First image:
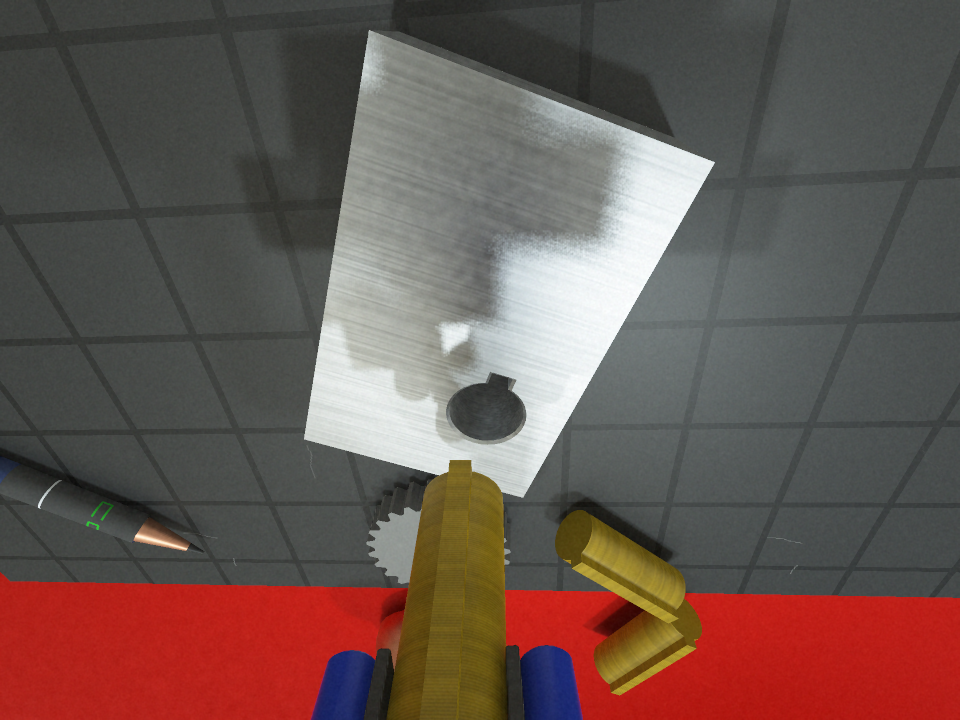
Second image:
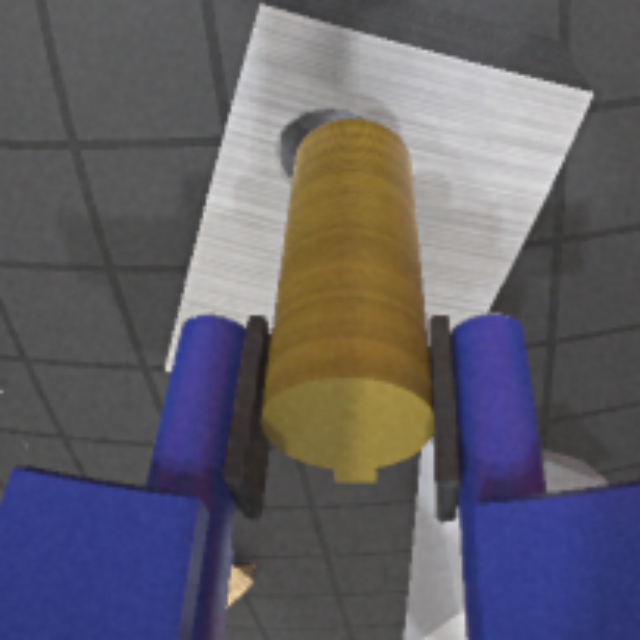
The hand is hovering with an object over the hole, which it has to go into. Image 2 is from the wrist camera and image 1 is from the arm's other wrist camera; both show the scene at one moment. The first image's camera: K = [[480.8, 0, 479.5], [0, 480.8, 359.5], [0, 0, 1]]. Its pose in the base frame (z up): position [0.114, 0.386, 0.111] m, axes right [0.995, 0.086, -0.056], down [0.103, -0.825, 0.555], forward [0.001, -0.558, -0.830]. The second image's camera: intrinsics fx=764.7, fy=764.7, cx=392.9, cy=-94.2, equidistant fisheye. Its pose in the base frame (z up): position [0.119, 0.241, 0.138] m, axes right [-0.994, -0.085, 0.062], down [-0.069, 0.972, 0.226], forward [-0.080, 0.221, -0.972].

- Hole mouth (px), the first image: (486, 415)
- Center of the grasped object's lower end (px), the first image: (463, 499)
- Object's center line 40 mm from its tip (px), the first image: (448, 708)
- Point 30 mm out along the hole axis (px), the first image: (478, 520)
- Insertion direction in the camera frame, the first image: [0.06, -0.56, 0.83]
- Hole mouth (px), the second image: (329, 155)
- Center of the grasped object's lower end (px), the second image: (353, 166)
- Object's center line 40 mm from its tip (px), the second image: (348, 379)
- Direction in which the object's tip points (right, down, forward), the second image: [-0.03, -0.28, 0.96]
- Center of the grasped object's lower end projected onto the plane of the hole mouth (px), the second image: (351, 110)
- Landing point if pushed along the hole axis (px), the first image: (469, 442)
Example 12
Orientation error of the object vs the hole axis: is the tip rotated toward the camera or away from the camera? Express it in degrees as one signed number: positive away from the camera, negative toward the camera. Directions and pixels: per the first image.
+3
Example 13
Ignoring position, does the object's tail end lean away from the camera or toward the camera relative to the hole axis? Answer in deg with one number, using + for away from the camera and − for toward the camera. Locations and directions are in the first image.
-3
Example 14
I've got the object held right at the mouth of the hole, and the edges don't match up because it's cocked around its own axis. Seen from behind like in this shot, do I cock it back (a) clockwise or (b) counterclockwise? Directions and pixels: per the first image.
a
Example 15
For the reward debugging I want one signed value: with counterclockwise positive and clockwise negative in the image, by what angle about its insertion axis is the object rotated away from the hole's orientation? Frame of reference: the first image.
20°
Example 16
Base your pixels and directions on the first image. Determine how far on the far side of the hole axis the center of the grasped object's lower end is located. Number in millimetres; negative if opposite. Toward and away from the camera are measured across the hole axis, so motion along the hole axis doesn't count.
+9.3
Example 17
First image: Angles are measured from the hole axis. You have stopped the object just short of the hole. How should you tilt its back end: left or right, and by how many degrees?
Left, 2°
